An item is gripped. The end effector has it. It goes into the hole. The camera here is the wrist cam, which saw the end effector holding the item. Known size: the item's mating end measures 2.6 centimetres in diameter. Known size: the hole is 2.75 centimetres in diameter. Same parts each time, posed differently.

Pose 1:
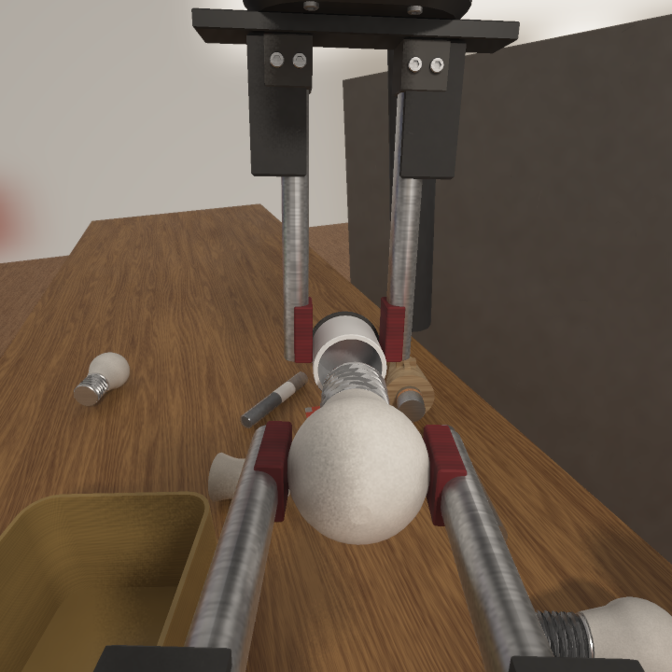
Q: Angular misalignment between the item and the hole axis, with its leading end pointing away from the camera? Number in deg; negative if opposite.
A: +1

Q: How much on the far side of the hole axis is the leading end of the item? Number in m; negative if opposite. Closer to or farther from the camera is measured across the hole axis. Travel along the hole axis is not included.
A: +0.0023
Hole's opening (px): (350, 369)

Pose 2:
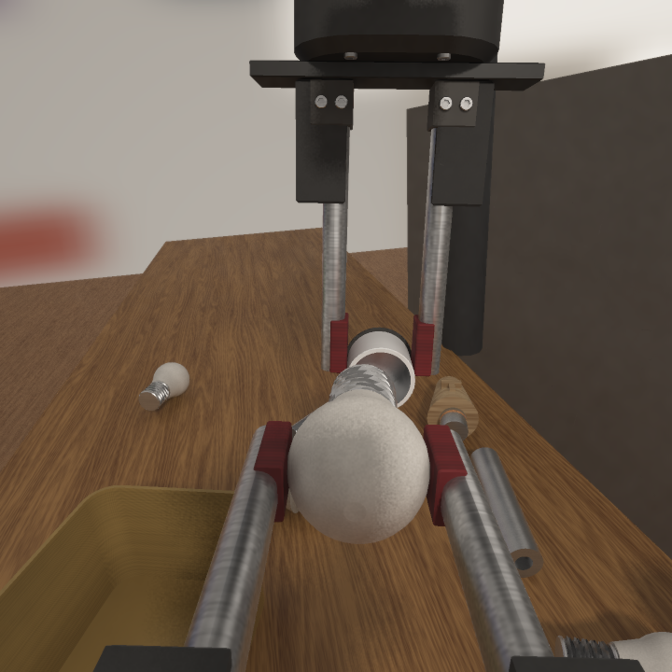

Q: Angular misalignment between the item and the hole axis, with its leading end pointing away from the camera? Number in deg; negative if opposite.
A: -1

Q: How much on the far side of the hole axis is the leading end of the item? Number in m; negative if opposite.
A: -0.0068
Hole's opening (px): (380, 380)
